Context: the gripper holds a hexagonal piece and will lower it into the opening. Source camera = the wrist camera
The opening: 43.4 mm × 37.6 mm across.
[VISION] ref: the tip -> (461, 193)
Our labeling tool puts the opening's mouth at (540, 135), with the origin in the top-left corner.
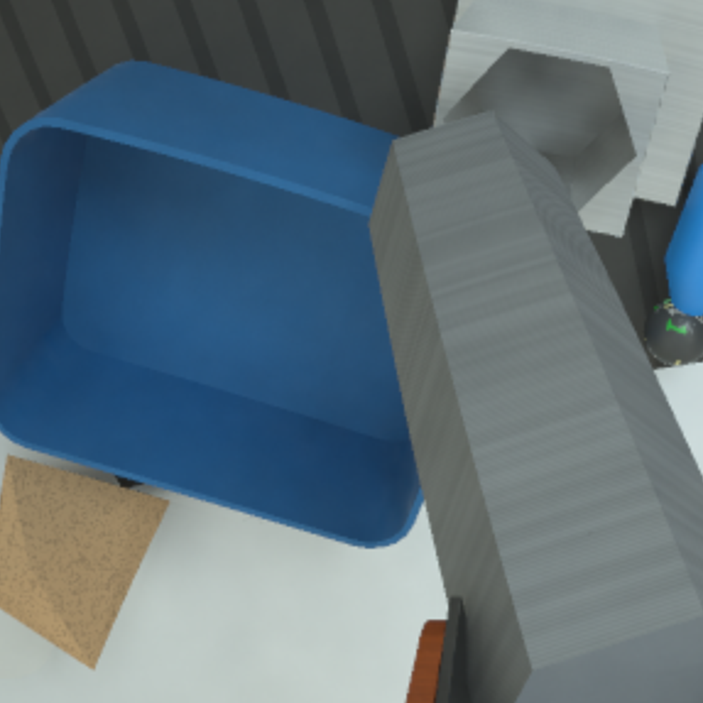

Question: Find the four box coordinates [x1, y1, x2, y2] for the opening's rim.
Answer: [446, 49, 633, 217]
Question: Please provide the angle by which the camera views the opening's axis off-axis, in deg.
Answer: 17°
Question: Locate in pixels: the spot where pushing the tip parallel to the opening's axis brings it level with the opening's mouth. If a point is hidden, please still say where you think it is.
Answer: (471, 166)
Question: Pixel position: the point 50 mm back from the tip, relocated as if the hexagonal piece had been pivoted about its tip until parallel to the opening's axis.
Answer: (425, 299)
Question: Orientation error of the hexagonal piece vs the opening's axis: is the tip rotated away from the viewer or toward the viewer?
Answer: Toward
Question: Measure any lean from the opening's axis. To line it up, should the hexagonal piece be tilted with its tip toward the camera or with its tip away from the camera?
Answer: Tilt it 7° with its tip away from the camera.
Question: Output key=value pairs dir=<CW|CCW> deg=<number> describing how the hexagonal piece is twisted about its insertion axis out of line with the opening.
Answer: dir=CCW deg=23
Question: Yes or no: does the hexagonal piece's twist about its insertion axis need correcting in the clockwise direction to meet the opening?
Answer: Yes
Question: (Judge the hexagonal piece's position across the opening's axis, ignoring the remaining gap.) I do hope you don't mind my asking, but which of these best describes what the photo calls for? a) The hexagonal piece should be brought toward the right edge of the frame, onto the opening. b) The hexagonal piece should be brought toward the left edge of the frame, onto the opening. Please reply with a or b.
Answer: a
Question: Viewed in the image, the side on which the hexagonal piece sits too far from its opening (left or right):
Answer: Left
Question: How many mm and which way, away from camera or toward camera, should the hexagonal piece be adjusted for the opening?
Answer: 11.0 mm toward the camera.
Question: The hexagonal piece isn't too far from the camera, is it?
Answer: Yes, it is.
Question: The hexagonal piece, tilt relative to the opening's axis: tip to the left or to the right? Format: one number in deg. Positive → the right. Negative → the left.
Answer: -18
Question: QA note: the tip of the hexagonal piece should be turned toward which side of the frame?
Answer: Right
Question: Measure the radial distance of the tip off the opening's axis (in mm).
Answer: 16.9 mm
